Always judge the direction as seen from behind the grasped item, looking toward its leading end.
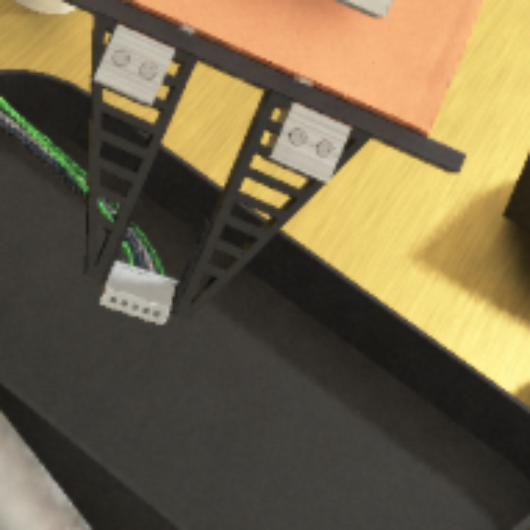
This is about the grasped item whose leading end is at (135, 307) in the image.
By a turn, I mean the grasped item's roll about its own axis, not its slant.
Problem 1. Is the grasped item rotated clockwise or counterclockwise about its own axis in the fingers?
clockwise
